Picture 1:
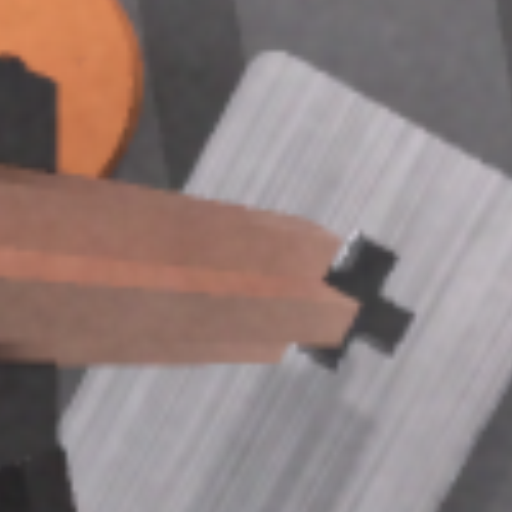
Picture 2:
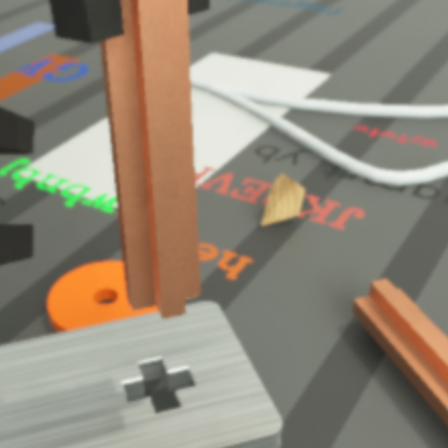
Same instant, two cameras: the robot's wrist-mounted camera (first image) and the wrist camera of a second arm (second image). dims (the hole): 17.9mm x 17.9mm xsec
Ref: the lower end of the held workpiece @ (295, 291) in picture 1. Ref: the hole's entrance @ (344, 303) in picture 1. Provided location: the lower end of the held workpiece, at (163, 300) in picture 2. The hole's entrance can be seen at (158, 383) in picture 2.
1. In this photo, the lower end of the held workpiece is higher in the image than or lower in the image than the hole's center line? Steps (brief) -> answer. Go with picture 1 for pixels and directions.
Leading end at (295, 291), hole at (344, 303)
Gap along the axis ≈ 27.4 mm
Pushed straight in, it lands at (353, 286)
Its miss has a component of 16.1 px up in the image
Scale that way ≈ 7.45 px/mm
Offset = 16.1 / 7.45 = 2.2 mm
=> higher

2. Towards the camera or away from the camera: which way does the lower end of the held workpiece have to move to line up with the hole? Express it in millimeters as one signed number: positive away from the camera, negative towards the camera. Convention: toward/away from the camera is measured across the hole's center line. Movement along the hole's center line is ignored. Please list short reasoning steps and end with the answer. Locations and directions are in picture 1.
Picture 1: leading end at (295, 291), hole at (344, 303)
Picture 2: leading end at (163, 300), hole at (158, 383)
Let g be the gap along the axis, d the offset away from picture 1's camera, and s the offset downward in picture 1
s ≈ -2.2 mm
In picture 1 it looks 5.8 mm out along the axis: 0.26 g + 0.96 d + 0.02 s = 5.8
In picture 2 it looks 19.3 mm out along the axis: 0.69 g + 0.48 d - 0.54 s = 19.3
Solving: g = 27.1 mm, d = -1.3 mm
=> 1.3

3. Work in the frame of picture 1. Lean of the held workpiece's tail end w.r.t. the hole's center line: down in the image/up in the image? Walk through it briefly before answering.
Leading end at (295, 291)
50 mm back along its center line: (105, 274)
If it were straight, that would be at (144, 303)
The difference has a component of 33.2 px up in the image
At about 10.48 px/mm, that's 33.2 / 10.48 = 3.2 mm
Its tail end leans asin(3.2 / 50) = 4° that way, so its leading end points down in the image
=> up

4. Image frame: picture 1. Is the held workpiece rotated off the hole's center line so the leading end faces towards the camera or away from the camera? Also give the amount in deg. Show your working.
If it were straight, the held workpiece would be seen about 17° from end-on
It's seen about 21° from end-on
Its tail end leans 21 - 17 = 4° away from the camera, so its leading end points towards the camera
=> towards, 4°
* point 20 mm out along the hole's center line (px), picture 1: (302, 308)
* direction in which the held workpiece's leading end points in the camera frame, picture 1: [0.33, 0.02, 0.94]
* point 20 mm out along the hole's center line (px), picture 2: (154, 325)
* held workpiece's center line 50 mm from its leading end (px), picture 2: (148, 100)
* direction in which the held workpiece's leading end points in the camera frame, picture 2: [0.08, 0.89, 0.44]
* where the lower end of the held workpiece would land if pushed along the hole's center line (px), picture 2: (168, 381)
